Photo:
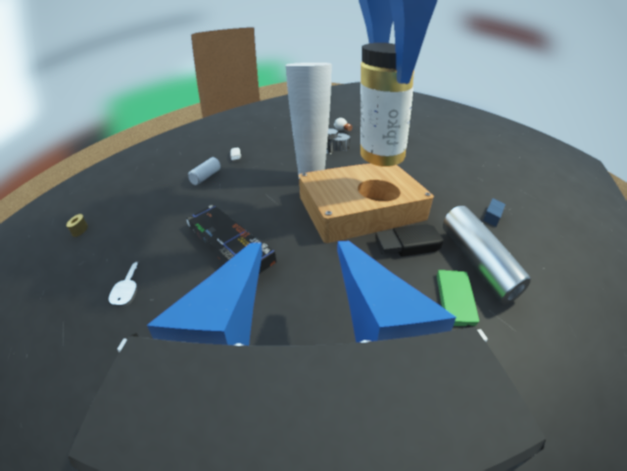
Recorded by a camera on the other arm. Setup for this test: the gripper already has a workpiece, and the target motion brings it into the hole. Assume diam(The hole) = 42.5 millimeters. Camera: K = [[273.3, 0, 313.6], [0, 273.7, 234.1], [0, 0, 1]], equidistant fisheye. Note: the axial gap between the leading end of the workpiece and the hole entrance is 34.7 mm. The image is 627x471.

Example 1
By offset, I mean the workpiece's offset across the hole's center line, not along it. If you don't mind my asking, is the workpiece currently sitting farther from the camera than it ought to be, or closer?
farther
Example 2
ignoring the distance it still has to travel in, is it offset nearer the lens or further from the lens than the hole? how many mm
further from the lens, 5 mm
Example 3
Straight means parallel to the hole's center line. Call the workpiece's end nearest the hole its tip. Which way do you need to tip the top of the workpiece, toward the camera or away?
away
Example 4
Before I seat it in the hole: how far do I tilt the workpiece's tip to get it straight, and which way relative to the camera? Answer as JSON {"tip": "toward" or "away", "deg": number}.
{"tip": "toward", "deg": 12}
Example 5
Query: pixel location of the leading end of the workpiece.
[382, 155]
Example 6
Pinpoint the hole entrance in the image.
[379, 189]
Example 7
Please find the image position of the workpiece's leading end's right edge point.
[402, 157]
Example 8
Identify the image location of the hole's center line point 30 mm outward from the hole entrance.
[382, 161]
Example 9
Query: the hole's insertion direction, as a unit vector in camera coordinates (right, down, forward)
[0.02, 0.77, 0.64]
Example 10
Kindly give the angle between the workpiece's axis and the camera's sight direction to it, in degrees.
56
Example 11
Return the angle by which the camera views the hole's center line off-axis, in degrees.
61
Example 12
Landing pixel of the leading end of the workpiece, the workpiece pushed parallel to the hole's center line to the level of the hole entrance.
[378, 187]
